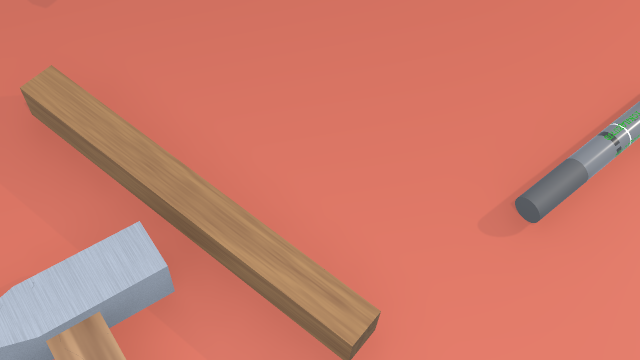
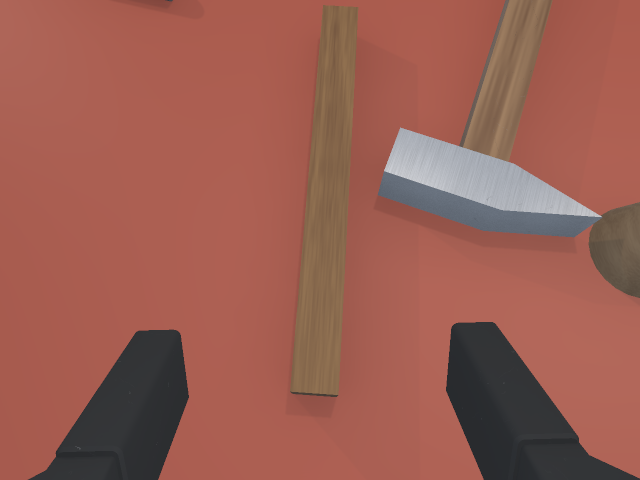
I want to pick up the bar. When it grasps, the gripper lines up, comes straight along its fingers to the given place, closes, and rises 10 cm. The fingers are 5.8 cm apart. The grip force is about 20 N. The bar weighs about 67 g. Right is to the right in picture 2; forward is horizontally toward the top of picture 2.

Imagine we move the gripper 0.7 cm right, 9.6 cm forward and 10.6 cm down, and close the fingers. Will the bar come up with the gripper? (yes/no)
no

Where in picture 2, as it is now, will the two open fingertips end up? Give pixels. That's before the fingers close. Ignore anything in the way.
(274, 188) and (390, 186)
